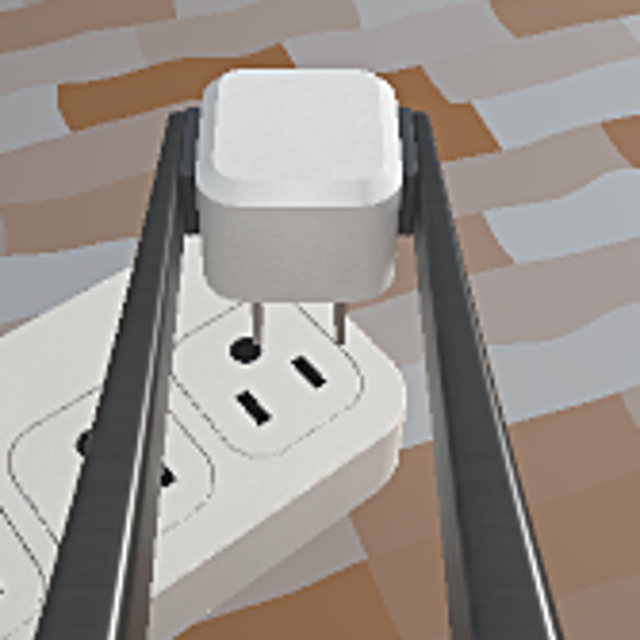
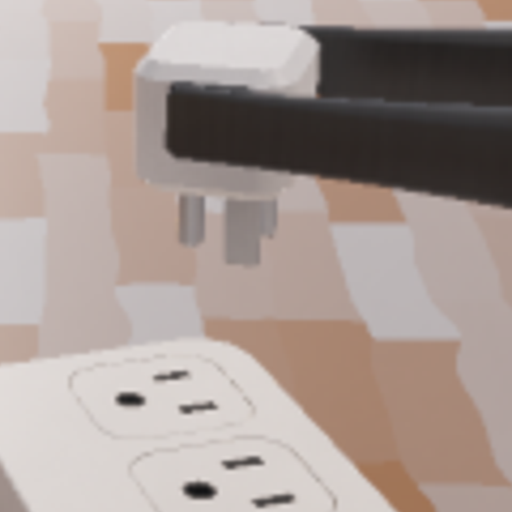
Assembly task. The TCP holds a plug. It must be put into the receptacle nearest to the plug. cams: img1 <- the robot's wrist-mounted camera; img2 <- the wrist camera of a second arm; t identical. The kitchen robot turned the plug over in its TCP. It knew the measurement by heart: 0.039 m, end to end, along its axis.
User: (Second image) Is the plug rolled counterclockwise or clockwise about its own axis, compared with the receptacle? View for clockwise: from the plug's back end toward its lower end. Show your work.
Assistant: Across its lower end, its midline runs from (178, 241) to (266, 251)
Matched to the receptacle, that would run from (180, 253) to (263, 239)
So it's rolled about 38° clockwise
So: Clockwise

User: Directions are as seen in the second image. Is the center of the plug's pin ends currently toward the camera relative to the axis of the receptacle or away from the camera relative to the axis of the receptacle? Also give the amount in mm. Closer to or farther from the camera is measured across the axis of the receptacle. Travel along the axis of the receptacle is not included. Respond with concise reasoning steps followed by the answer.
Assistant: The second image: lower end at (222, 246), receptacle at (159, 395)
The first image: lower end at (298, 305), receptacle at (264, 371)
Let g be the gap along the axis, d the offset away from the second image's camera, and s the offset to the right in the second image
s ≈ 9.9 mm
In the second image it looks 28.3 mm out along the axis: 0.87 g + 0.5 d - 0.01 s = 28.3
In the first image it looks 5.6 mm across the axis (right is positive): 0.98 d + 0.2 s = 5.6
Solving: g = 30.5 mm, d = 3.7 mm
So: Away, 3.7 mm

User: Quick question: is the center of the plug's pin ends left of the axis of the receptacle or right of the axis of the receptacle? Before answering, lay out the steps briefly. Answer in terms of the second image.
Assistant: Lower end at (222, 246), receptacle at (159, 395)
Gap along the axis ≈ 30.6 mm
Pushed straight in, it lands at (212, 389)
Its miss has a component of 52.6 px right
Scale that way ≈ 5.31 px/mm
Offset = 52.6 / 5.31 = 9.9 mm
So: Right

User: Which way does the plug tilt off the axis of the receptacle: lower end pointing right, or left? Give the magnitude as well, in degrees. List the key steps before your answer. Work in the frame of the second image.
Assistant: Lower end at (222, 246)
30 mm back along its center line: (226, 94)
If it were straight, that would be at (232, 94)
The difference has a component of 6.2 px left
At about 5.79 px/mm, that's 6.2 / 5.79 = 1.1 mm
Its back end leans asin(1.1 / 30) = 2° that way, so its lower end points right
So: Right, 2 deg
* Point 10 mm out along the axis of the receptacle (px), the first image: (264, 338)
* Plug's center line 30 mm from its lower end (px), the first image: (298, 170)
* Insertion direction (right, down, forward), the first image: [-0.01, 0.71, 0.71]
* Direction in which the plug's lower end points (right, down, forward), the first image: [0.00, 0.73, 0.68]
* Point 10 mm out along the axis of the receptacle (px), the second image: (161, 349)
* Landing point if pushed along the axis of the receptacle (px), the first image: (296, 412)
